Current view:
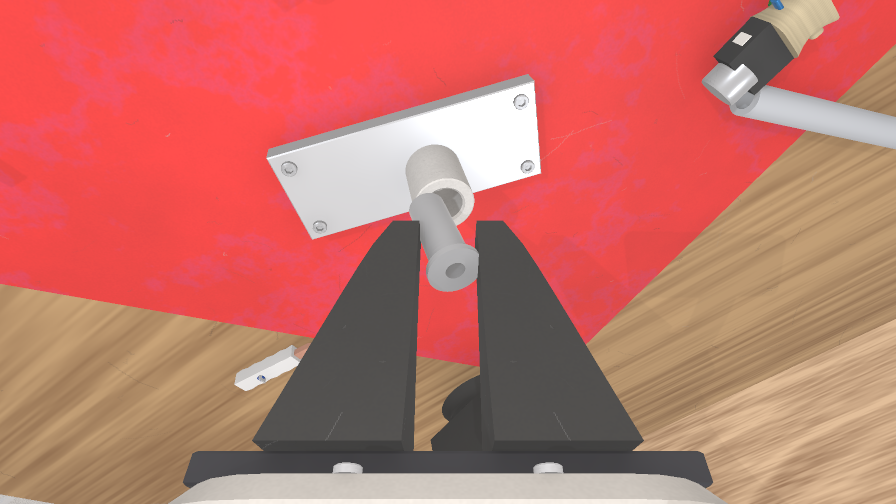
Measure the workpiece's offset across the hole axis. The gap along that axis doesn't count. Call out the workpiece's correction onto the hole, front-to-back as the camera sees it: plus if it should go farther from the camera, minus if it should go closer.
+2 mm
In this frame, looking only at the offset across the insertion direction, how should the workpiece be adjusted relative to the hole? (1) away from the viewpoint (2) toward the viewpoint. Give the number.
1
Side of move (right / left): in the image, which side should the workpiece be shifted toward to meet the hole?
Right
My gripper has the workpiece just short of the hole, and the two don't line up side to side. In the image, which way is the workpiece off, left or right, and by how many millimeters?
Left, 6 mm
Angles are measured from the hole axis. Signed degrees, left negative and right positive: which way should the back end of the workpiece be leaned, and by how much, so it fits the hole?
-6°
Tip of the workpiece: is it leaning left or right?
Left.
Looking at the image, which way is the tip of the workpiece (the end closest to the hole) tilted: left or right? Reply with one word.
left
